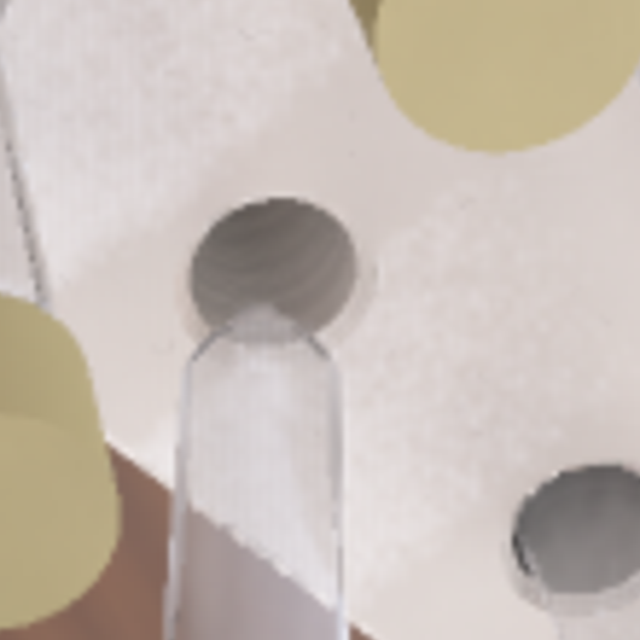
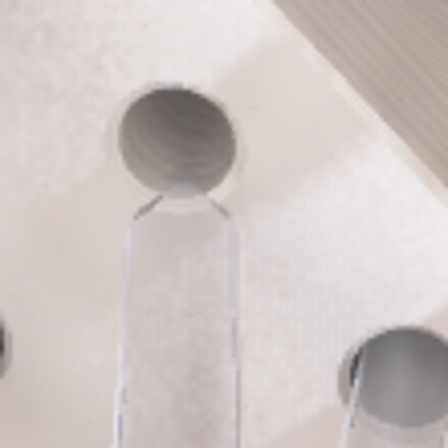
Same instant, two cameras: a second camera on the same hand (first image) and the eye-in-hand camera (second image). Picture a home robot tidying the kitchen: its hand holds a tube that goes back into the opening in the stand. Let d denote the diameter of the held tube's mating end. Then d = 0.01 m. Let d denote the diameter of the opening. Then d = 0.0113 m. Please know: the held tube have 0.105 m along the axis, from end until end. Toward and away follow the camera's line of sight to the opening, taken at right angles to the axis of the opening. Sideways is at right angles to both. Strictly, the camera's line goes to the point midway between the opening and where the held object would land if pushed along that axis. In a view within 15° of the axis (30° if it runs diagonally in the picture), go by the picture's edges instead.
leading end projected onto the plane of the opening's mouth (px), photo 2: (196, 162)

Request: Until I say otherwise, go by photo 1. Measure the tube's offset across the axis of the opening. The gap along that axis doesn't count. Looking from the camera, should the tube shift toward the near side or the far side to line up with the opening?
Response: Far side

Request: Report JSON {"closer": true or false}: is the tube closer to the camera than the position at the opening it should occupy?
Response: {"closer": true}
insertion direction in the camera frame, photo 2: [0.17, -0.52, 0.84]
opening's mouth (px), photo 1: (276, 282)
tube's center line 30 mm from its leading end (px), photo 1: (257, 580)
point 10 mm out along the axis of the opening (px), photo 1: (302, 362)

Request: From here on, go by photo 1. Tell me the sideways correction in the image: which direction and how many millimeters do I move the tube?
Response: Right, 2 mm

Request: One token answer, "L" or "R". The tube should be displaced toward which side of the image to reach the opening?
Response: R
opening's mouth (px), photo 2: (174, 148)
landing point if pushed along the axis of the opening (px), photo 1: (245, 268)
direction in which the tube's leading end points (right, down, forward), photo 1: [0.00, -0.57, 0.82]

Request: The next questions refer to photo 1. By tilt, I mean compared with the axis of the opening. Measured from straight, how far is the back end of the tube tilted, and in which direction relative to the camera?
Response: 5°, toward the camera

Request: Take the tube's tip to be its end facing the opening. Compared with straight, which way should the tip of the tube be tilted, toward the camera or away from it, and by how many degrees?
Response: Toward the camera, 5°
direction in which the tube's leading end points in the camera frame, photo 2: [0.00, -0.57, 0.82]
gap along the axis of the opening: 7 mm
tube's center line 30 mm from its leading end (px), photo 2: (179, 375)
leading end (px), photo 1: (262, 321)

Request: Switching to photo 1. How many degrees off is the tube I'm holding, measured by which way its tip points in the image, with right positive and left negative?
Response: 9°
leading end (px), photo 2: (183, 193)
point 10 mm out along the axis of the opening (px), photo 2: (154, 195)
